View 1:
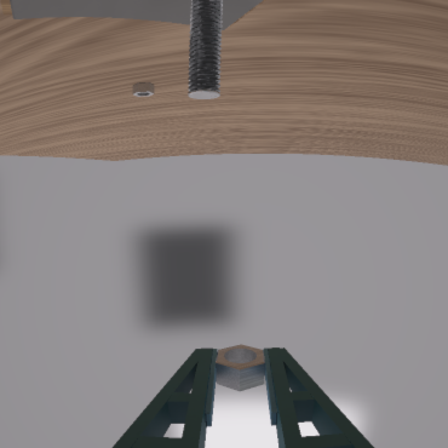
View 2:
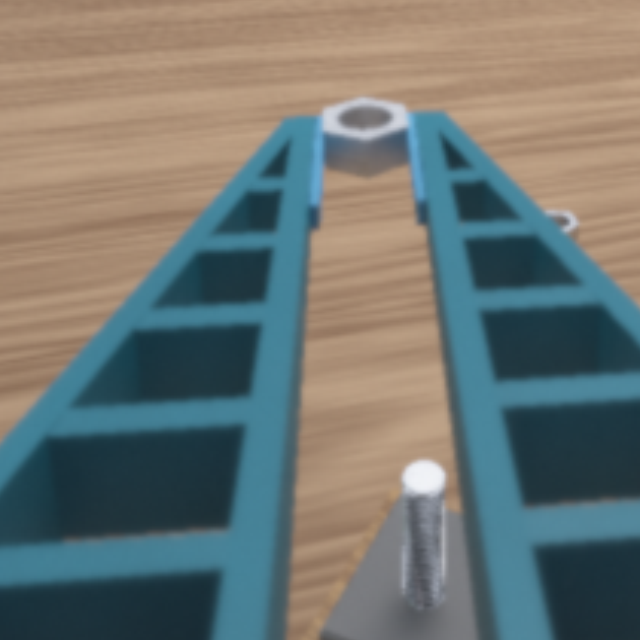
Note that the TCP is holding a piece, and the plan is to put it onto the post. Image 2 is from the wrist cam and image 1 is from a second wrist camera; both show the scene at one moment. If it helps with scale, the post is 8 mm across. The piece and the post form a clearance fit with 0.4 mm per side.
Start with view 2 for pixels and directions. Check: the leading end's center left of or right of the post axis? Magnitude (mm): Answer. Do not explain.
left, 8.5 mm
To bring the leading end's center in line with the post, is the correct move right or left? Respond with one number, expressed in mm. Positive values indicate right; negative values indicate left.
8.5
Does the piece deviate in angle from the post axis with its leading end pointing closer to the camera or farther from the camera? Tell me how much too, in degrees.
0.0°
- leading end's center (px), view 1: (240, 355)
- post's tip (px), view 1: (204, 95)
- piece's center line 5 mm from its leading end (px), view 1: (240, 371)
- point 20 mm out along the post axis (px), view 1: (203, 176)
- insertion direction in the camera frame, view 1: [0.01, -0.96, -0.29]
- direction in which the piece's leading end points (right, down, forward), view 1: [0.01, -0.96, -0.29]
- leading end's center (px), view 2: (366, 156)
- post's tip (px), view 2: (423, 476)
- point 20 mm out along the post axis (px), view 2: (422, 388)
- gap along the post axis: 66.5 mm
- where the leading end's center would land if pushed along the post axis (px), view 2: (376, 481)
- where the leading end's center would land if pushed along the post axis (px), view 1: (240, 94)
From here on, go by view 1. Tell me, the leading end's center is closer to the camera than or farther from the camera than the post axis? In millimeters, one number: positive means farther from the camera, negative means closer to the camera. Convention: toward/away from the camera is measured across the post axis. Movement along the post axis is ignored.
-0.8
